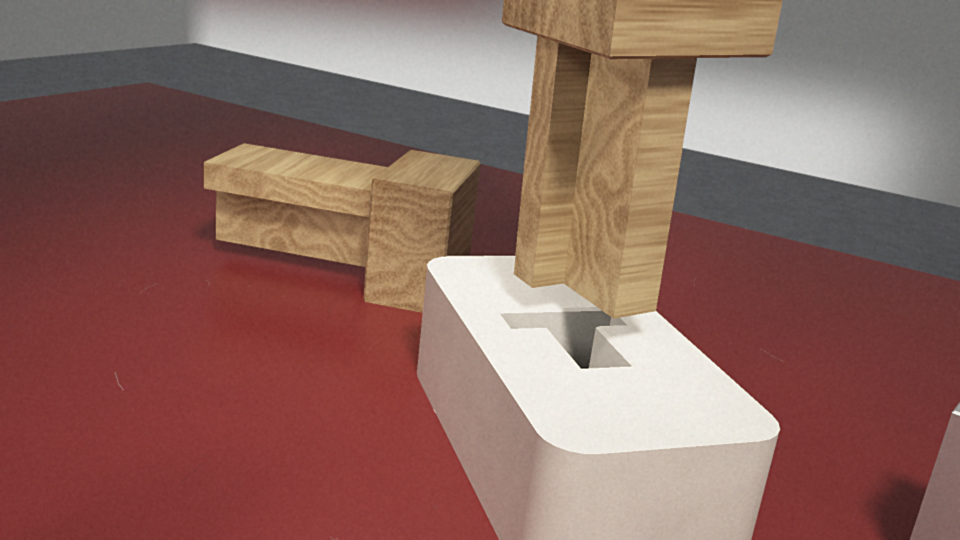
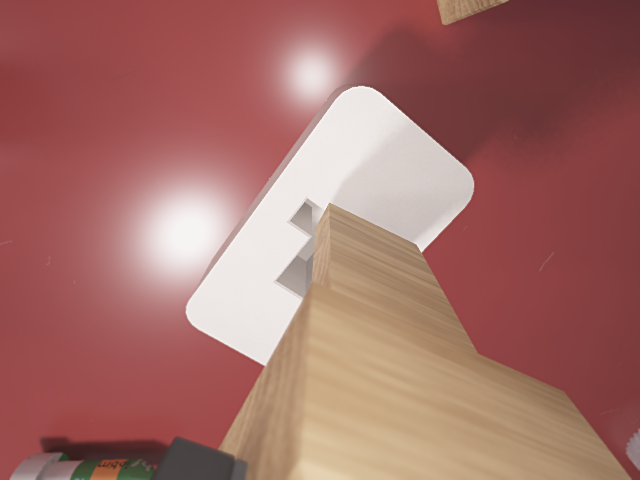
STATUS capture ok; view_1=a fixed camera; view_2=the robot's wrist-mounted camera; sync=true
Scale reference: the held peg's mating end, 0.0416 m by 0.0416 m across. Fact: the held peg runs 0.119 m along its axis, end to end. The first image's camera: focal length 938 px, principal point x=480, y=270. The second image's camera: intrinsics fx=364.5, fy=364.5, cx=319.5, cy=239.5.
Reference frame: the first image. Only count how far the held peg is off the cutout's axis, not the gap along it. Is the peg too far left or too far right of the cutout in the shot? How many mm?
Right, 2.8 mm
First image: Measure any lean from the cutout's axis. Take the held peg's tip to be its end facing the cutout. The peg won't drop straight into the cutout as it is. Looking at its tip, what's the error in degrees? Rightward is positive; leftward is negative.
+2°
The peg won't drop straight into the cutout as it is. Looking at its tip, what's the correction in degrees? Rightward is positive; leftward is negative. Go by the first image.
-2°
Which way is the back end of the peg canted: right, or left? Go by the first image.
It's canted left.
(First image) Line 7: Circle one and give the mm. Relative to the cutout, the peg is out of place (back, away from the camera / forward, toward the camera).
Back, away from the camera, 14.5 mm
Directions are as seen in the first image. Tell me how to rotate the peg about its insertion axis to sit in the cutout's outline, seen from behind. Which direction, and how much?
Clockwise, 11 degrees
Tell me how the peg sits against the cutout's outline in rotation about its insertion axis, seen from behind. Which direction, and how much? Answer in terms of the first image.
Counterclockwise, 11 degrees
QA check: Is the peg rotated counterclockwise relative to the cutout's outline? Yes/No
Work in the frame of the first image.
Yes
